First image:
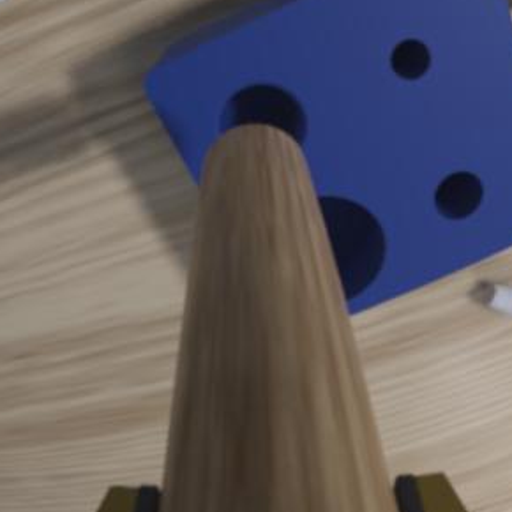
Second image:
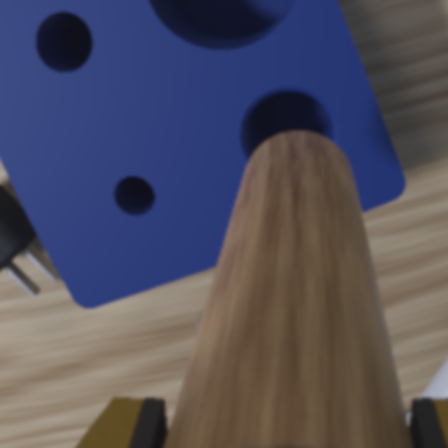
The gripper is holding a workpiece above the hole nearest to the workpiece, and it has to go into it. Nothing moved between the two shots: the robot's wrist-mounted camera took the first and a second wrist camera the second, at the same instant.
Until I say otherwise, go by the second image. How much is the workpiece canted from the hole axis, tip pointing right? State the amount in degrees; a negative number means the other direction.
1
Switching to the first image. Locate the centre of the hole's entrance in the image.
(260, 126)
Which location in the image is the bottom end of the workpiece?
(254, 171)
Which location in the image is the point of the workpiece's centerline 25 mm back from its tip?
(257, 216)
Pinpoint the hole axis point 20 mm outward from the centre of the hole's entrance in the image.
(262, 148)
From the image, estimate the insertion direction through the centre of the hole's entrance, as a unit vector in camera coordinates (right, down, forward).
[0.03, -0.40, 0.92]
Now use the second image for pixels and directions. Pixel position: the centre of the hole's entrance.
(289, 135)
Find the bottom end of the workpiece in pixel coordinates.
(299, 181)
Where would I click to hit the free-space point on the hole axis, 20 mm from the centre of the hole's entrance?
(289, 154)
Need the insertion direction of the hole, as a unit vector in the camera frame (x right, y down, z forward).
[0.01, -0.24, 0.97]
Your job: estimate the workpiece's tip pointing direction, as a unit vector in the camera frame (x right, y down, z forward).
[0.03, -0.22, 0.97]
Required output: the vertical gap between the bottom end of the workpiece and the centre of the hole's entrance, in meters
0.0399 m
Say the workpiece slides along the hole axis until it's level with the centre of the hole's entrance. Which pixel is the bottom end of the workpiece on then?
(297, 139)
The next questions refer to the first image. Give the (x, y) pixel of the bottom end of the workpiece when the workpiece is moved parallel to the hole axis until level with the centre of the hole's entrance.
(252, 123)
